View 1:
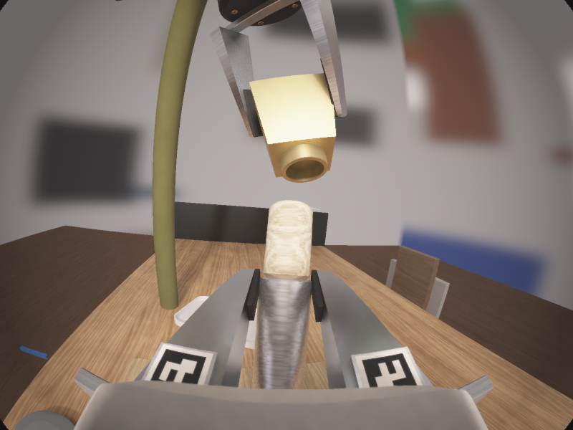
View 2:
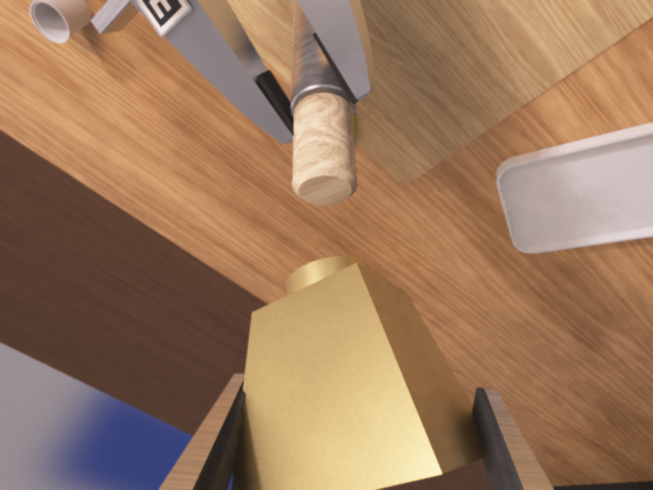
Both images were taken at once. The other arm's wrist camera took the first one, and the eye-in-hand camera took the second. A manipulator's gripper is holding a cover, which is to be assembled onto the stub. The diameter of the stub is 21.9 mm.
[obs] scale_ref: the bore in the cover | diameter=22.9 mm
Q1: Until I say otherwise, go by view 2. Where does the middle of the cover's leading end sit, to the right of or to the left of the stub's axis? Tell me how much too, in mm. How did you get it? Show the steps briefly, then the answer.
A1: Leading end at (327, 276), stub at (325, 191)
Gap along the axis ≈ 25.9 mm
Pushed straight on, it lands at (326, 209)
Its miss has a component of 0.9 px right
Scale that way ≈ 2.88 px/mm
Offset = 0.9 / 2.88 = 0.3 mm
Final answer: 0.3 mm right

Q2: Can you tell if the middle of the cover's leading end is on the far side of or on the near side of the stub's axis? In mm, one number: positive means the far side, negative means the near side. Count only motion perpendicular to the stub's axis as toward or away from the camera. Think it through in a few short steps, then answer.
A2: View 2: leading end at (327, 276), stub at (325, 191)
View 1: leading end at (305, 171), stub at (291, 206)
Let g be the gap along the axis, d the offset away from view 2's camera, and s the offset to the right in view 2
s ≈ 0.3 mm
In view 2 it looks 28.0 mm out along the axis: 0.83 g + 0.56 d = 28.0
In view 1 it looks 21.4 mm out along the axis: 0.95 g - 0.26 d - 0.19 s = 21.4
Solving: g = 25.8 mm, d = 11.8 mm
Final answer: 11.8

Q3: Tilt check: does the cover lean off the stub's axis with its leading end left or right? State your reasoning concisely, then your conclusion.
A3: Leading end at (327, 276)
50 mm back along its center line: (366, 440)
If it were straight, that would be at (331, 445)
The difference has a component of 34.7 px right
At about 3.66 px/mm, that's 34.7 / 3.66 = 9.5 mm
Its back end leans asin(9.5 / 50) = 11° that way, so its leading end points left
Final answer: left

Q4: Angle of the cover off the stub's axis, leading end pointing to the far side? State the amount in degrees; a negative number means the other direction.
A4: 3

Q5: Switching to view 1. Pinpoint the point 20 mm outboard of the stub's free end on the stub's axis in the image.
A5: (293, 171)

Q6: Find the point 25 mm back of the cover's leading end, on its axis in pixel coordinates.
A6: (299, 139)

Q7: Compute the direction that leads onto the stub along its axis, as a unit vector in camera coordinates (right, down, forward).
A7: [-0.07, 0.95, -0.29]

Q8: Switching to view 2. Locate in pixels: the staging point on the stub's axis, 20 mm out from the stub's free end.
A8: (326, 244)

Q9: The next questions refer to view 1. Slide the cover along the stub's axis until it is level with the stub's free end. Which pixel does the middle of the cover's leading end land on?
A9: (303, 213)

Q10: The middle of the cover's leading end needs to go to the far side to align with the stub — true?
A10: no

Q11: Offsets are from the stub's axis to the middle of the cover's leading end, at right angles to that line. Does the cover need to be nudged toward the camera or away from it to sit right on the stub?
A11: Toward it
